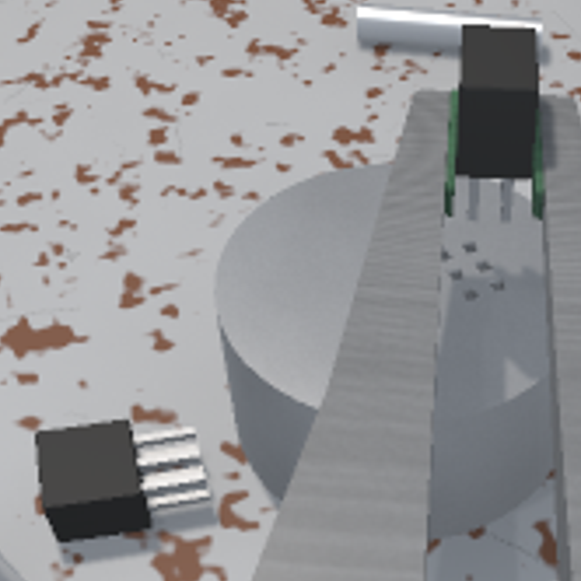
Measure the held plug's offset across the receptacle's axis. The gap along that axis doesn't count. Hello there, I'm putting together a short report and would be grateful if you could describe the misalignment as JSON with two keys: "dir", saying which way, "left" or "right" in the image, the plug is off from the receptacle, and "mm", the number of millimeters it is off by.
{"dir": "right", "mm": 2.3}
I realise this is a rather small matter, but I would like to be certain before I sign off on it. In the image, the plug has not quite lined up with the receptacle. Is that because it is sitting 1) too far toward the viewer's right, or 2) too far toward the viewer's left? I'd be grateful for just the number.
1
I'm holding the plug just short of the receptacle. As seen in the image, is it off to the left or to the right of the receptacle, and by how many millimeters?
To the right, 2.3 mm
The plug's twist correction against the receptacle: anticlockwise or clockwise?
The twist correction is anticlockwise.
